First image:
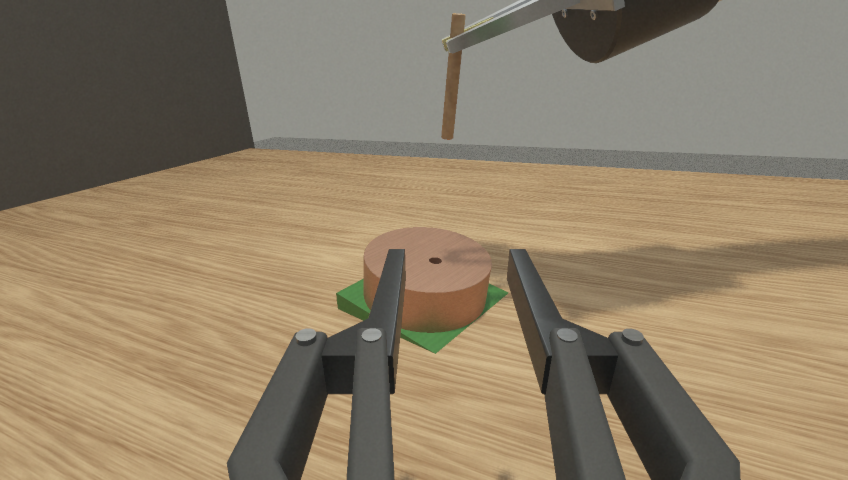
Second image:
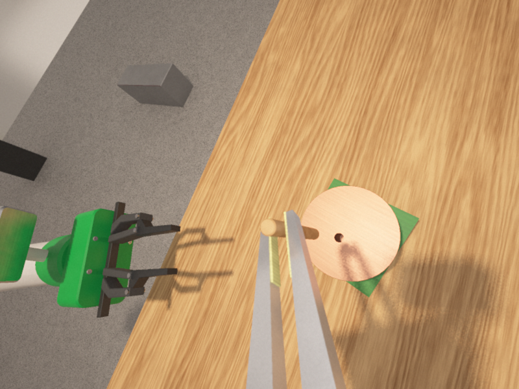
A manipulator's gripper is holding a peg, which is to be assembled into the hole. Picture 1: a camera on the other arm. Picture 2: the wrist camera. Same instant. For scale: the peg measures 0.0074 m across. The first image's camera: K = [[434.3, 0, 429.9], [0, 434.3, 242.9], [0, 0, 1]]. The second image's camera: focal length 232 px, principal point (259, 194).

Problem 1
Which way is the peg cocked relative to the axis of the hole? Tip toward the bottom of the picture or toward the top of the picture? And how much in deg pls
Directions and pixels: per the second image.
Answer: 0°
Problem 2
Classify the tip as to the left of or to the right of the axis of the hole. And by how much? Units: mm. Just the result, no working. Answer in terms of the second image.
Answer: 0.0 mm
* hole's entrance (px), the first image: (435, 260)
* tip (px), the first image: (447, 138)
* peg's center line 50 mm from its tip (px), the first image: (455, 49)
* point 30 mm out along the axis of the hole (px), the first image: (439, 222)
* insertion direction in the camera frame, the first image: [-0.08, 0.88, 0.47]
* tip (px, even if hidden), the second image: (313, 234)
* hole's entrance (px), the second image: (339, 237)
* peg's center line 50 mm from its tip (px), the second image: (284, 229)
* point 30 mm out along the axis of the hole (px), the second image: (332, 236)
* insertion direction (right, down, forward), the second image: [0.48, 0.19, 0.86]
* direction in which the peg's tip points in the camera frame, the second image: [0.48, 0.19, 0.85]
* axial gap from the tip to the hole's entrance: 87.0 mm
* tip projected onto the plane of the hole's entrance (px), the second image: (339, 237)
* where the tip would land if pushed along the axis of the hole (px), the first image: (435, 260)
